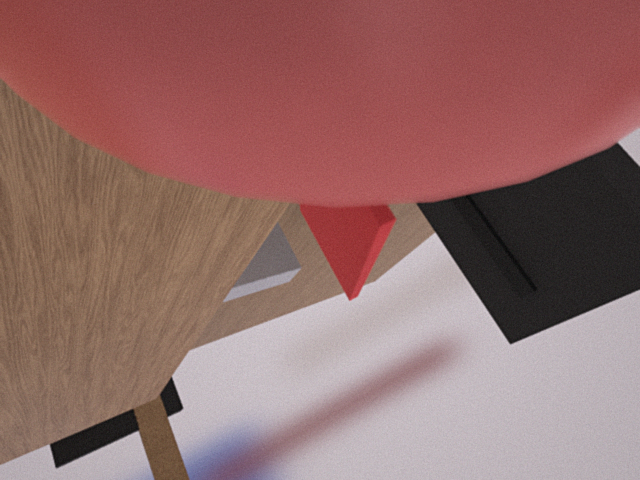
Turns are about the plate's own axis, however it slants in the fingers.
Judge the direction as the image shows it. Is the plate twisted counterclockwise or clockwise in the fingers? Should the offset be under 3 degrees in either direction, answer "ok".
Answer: counterclockwise
